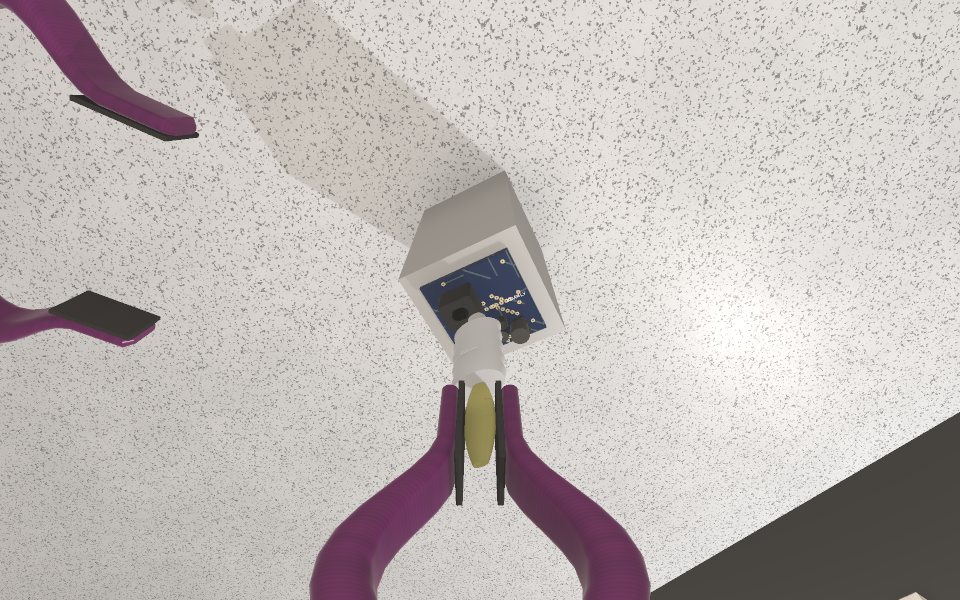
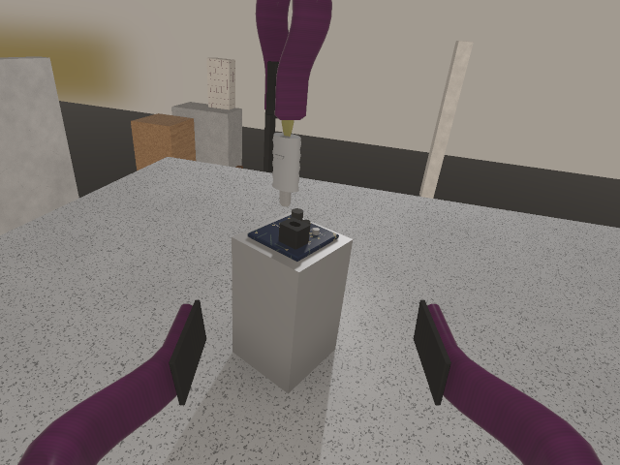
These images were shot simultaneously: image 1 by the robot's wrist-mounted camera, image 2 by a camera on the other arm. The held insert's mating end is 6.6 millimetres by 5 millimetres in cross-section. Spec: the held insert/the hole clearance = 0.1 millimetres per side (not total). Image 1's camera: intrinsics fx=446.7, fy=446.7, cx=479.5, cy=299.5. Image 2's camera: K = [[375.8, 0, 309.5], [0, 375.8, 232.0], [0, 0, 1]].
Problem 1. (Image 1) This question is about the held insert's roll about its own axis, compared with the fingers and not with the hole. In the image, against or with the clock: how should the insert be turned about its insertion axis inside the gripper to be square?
with the clock

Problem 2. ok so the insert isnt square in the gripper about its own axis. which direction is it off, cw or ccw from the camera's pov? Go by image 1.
ccw

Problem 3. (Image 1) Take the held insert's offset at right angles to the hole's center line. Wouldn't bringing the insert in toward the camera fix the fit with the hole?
No

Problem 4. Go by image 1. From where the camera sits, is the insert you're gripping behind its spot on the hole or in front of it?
In front

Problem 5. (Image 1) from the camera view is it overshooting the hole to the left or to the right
to the right
